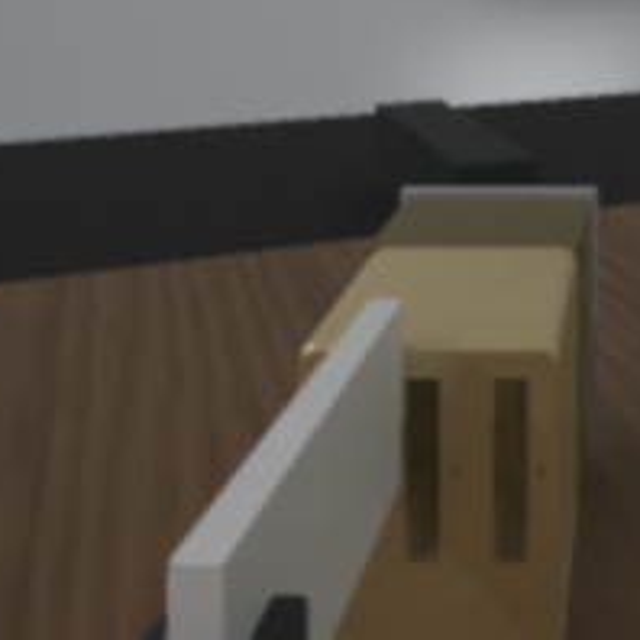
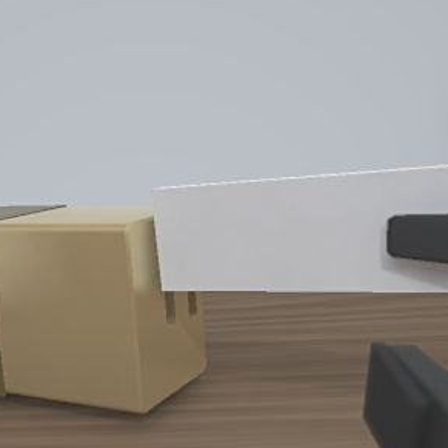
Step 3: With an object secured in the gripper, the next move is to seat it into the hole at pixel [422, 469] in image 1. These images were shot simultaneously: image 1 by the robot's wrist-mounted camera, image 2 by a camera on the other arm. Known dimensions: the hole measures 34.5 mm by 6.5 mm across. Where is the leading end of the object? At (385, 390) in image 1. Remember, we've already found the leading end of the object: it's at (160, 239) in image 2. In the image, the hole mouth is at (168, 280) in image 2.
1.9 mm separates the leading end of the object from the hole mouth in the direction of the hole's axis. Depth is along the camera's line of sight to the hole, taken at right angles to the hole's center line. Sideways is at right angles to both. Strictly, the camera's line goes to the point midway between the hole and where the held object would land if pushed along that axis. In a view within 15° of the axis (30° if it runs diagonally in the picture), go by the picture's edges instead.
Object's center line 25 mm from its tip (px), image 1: (352, 448)
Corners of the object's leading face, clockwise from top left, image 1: (370, 298), (403, 298), (400, 484), (368, 484)
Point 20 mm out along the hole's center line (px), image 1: (400, 527)
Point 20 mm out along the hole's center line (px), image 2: (220, 282)
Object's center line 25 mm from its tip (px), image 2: (228, 236)
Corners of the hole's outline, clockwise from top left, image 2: (160, 232), (169, 229), (176, 324), (167, 329)
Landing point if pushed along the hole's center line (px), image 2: (155, 239)
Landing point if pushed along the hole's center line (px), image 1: (388, 386)
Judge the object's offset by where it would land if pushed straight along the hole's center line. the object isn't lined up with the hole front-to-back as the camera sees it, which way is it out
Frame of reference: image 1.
forward, toward the camera
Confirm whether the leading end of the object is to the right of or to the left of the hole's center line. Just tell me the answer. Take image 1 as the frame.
Left
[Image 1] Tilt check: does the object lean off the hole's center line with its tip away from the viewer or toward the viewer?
Away
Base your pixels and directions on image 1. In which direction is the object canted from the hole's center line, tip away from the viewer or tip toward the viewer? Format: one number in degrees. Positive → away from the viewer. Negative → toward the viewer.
2
